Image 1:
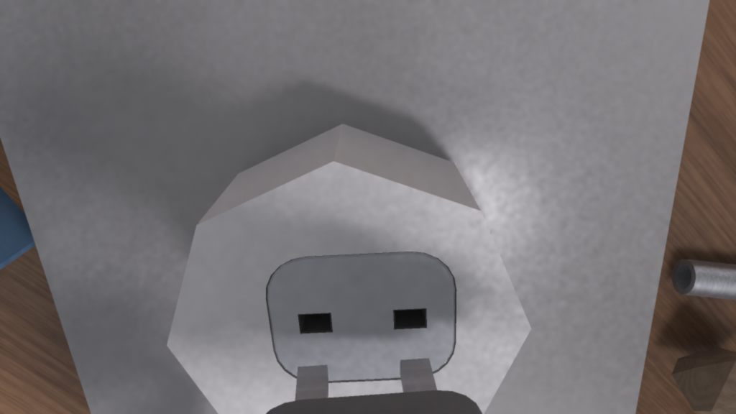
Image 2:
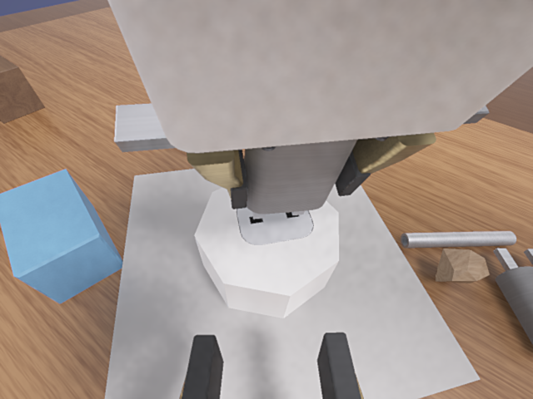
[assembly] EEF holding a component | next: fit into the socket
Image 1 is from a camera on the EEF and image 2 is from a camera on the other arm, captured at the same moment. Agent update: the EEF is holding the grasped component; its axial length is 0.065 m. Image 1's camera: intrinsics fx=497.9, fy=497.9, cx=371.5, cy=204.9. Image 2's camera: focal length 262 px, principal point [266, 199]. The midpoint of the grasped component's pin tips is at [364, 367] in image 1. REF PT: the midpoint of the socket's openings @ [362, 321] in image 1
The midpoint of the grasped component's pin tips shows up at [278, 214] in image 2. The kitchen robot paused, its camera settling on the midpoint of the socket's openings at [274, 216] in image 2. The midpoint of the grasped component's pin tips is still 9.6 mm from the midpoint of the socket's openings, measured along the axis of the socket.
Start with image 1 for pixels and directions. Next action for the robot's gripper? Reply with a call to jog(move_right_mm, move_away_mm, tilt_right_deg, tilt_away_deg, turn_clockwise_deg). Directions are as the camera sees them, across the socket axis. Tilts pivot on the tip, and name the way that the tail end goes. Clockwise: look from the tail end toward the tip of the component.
jog(-0.5, -5.4, -4, -4, -2)
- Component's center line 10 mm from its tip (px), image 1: [367, 403]
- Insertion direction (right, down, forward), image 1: [0.00, -0.36, 0.93]
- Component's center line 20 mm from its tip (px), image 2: [284, 191]
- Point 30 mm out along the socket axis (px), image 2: [278, 181]
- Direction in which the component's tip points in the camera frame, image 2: [-0.12, 0.60, 0.79]
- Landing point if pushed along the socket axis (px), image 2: [276, 224]
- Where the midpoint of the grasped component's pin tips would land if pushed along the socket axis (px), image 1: [364, 340]
